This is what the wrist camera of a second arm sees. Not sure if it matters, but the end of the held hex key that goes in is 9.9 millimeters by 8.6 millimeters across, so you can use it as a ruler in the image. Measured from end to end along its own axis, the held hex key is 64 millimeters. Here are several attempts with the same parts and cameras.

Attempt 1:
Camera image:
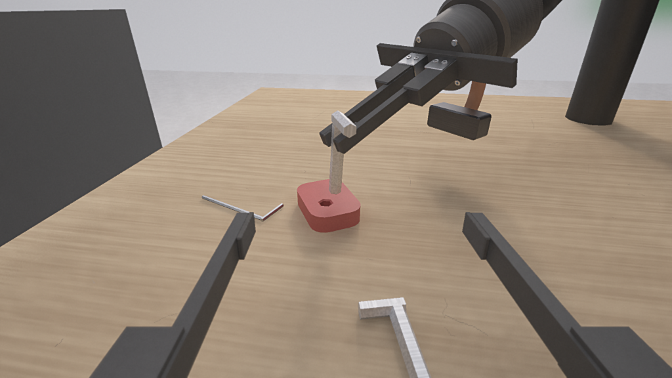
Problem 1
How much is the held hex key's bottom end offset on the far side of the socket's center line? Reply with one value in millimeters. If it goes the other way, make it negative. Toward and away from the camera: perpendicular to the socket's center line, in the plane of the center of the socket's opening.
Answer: -2.0

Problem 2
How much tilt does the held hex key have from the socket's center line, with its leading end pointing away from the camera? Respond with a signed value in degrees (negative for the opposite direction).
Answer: +3

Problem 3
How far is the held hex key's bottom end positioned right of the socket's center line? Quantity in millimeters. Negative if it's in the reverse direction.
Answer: +7.4

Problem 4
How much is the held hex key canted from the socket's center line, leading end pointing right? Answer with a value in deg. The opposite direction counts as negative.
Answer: -3

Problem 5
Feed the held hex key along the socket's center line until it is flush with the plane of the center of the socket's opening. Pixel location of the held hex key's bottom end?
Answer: (334, 203)

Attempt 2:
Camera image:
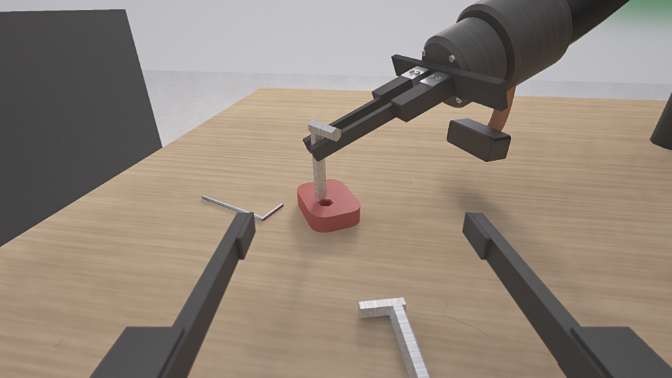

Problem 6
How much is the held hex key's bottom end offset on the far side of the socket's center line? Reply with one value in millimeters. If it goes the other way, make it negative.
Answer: +4.2

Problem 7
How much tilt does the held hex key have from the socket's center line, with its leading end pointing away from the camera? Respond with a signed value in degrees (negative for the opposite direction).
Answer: +1

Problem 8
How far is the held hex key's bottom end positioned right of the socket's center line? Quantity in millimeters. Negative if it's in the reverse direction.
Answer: -3.7

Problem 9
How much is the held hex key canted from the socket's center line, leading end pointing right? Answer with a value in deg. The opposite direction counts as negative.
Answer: +2

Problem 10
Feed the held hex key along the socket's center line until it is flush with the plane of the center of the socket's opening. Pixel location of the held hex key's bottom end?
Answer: (321, 200)

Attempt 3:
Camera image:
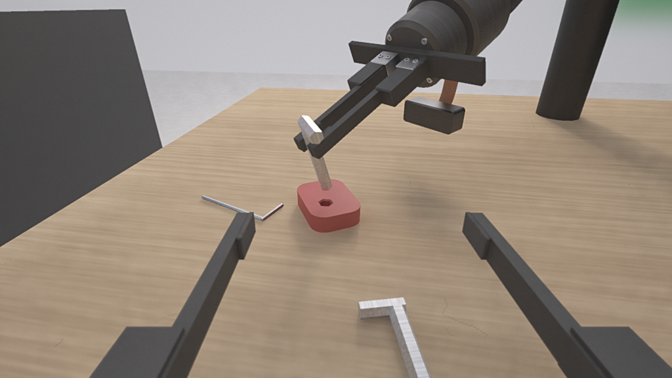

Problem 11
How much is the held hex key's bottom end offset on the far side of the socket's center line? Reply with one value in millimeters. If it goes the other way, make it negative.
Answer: +3.0

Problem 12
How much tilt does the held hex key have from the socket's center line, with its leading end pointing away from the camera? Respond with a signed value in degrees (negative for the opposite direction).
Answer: +13

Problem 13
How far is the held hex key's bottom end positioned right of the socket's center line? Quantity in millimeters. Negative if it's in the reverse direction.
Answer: +1.1

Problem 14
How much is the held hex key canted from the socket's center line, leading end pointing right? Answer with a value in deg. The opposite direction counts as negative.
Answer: +13

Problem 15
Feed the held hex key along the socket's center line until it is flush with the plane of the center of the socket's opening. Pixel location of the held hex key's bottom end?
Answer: (327, 200)

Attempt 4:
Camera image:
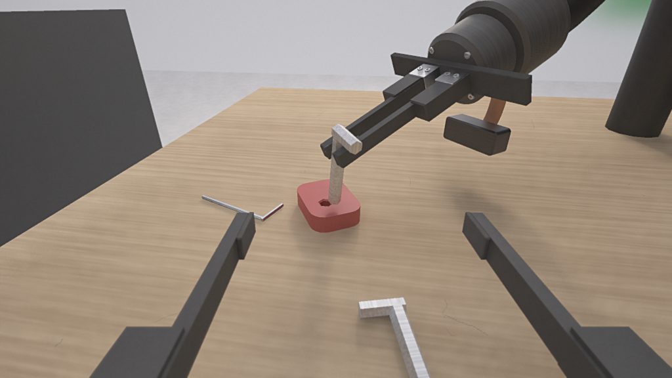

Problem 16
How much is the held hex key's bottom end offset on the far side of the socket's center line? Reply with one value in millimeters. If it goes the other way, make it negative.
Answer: -6.5

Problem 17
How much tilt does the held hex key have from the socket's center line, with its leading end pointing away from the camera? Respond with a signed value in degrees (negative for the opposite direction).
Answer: +8

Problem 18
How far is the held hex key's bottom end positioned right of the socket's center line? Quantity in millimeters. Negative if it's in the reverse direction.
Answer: +6.9

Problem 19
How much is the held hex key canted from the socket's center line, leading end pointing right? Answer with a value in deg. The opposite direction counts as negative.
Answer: -4

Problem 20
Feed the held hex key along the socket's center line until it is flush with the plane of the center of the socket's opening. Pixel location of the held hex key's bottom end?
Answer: (334, 206)

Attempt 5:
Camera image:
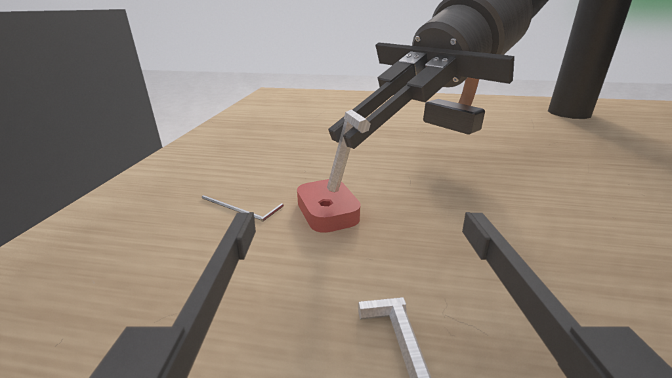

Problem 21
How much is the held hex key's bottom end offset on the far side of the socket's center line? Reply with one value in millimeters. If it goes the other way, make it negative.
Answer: +1.9

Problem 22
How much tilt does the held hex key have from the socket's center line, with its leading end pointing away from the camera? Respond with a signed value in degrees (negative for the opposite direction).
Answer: -6

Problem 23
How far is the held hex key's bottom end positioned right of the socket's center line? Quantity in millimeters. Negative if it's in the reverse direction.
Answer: +5.5

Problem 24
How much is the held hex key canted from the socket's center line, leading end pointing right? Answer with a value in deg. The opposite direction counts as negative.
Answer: -15

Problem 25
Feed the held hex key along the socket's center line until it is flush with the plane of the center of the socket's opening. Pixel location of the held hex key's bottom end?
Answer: (332, 201)

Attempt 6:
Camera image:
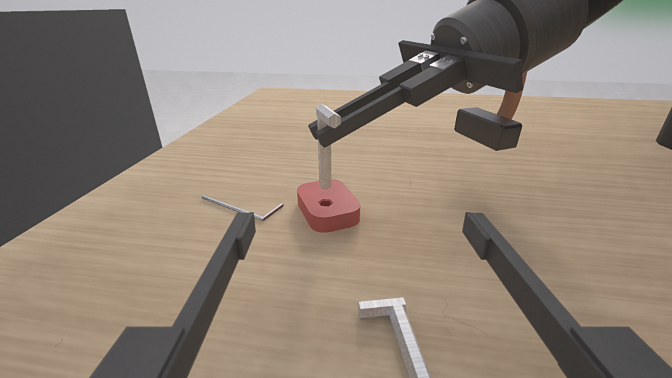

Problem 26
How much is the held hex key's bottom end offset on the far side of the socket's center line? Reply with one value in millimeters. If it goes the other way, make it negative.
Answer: 0.0

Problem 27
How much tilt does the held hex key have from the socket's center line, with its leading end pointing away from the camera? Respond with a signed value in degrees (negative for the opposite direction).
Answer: 0

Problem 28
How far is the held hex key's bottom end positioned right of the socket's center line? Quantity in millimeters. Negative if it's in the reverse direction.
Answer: 0.0

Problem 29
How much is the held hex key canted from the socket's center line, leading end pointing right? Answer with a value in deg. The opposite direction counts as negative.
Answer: 0

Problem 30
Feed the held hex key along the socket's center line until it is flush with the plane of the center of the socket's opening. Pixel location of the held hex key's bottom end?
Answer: (325, 202)
